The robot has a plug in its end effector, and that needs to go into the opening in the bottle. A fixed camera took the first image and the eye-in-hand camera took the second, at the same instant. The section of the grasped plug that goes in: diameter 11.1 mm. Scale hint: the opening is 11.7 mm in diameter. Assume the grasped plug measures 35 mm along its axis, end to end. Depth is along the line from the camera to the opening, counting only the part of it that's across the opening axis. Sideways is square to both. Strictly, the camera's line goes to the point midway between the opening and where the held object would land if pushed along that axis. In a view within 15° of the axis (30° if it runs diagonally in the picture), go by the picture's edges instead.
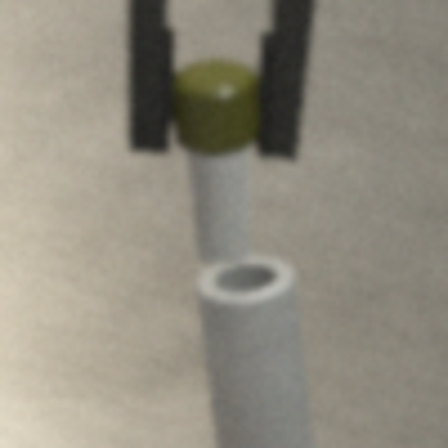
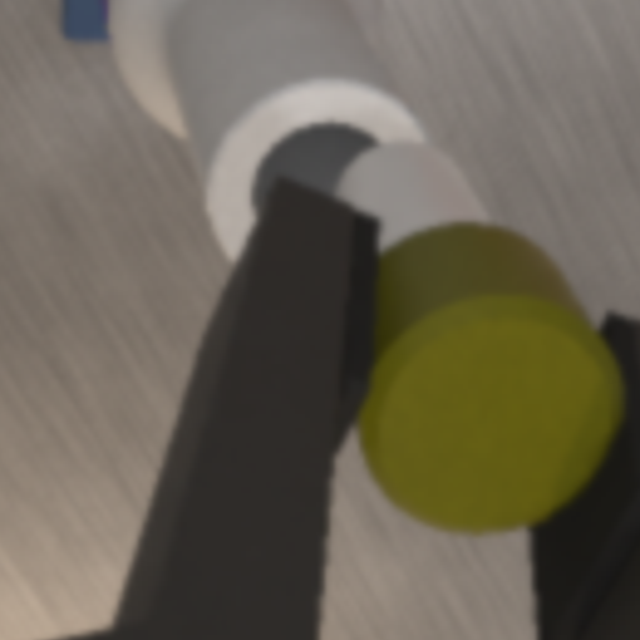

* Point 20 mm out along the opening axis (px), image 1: (233, 180)
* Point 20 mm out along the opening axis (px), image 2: (374, 300)
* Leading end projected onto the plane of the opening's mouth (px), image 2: (381, 168)
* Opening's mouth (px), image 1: (245, 278)
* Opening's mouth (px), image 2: (325, 192)
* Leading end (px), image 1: (223, 252)
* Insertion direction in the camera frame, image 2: [-0.22, -0.39, 0.89]
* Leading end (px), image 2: (400, 203)
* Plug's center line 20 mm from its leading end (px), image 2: (448, 314)
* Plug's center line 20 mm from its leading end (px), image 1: (218, 153)

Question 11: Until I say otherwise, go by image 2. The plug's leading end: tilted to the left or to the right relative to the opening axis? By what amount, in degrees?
2 degrees right

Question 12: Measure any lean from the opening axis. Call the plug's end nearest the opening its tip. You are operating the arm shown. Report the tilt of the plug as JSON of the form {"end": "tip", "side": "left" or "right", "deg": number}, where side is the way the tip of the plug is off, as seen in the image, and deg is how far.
{"end": "tip", "side": "right", "deg": 2}
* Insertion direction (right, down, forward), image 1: [0.07, 0.87, 0.48]
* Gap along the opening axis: 7 mm
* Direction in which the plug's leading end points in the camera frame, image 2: [-0.17, -0.37, 0.91]
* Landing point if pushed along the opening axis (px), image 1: (228, 288)

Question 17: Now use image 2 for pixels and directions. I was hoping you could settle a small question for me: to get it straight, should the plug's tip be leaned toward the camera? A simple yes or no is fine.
Yes

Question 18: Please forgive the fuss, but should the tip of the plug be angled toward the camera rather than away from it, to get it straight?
Yes
